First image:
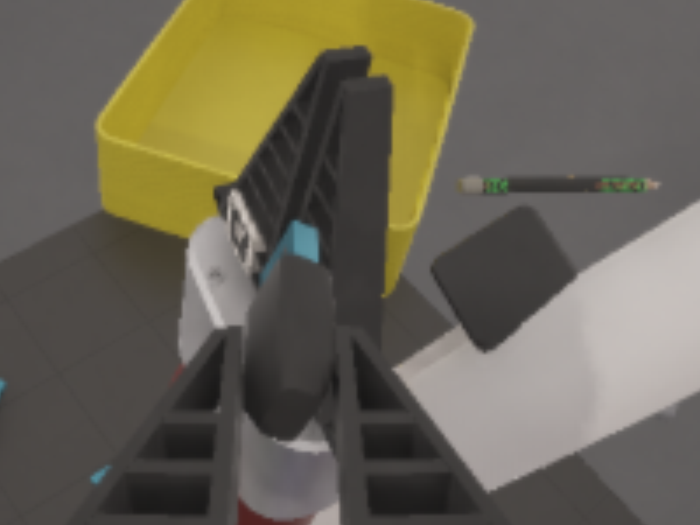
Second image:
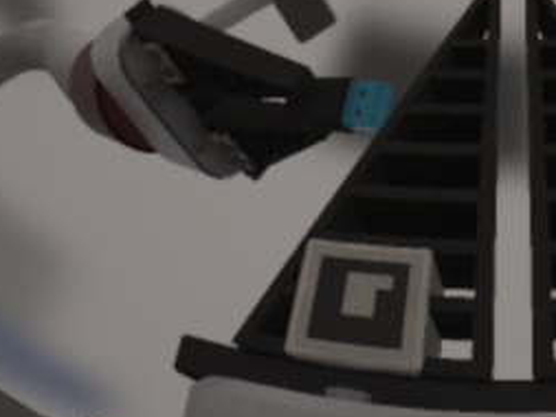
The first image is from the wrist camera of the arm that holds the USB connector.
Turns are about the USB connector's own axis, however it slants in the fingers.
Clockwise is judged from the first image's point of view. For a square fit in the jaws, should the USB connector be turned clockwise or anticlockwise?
Anticlockwise
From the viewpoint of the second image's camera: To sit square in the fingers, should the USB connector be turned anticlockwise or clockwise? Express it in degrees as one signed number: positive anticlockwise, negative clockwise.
-27
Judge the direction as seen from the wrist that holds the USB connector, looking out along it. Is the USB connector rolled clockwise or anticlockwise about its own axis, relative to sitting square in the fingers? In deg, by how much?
Clockwise, 27°
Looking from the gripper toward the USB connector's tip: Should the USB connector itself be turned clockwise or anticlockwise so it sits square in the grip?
Anticlockwise
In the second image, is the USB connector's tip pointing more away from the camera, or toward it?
Toward
